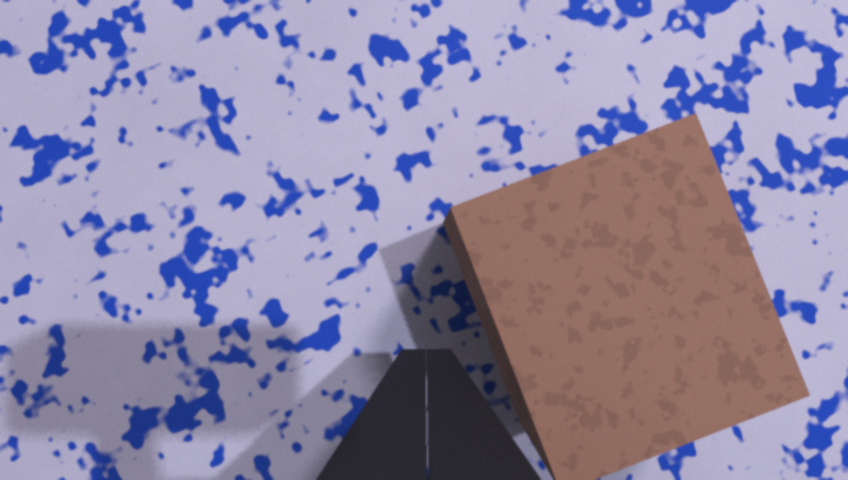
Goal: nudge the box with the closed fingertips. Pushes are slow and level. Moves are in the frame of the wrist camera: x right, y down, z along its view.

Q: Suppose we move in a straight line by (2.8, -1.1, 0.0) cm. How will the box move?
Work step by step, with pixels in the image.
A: The push goes from (426, 364) to (550, 315).
In the image, it goes mostly right.
The center of mass is at (592, 293). Projected to the push's height, it's at (610, 296).
The push's line passes through the center of mass.
Pushing right, through the center of mass, slides it with almost no turn.
Answer: It slides along with almost no turn.

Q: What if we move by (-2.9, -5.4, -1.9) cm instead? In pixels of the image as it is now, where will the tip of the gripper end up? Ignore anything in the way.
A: (276, 101)

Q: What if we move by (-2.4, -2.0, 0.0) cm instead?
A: (318, 276)
